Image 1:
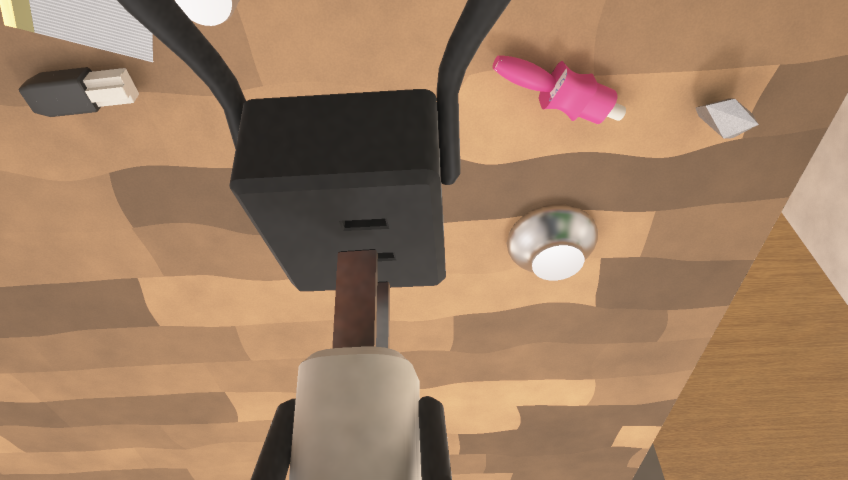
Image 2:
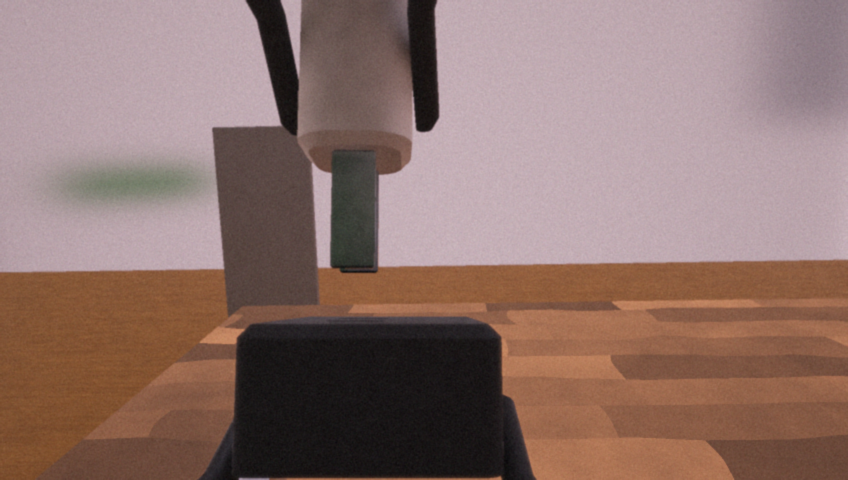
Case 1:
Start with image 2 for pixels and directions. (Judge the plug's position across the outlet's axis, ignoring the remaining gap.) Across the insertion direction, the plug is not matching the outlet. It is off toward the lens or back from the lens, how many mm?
Toward the lens, 4.4 mm.

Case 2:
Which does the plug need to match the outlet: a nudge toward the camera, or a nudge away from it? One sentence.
It needs a nudge away from the camera.

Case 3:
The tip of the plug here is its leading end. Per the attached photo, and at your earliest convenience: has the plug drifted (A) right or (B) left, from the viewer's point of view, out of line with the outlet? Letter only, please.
B

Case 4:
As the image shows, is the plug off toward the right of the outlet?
No
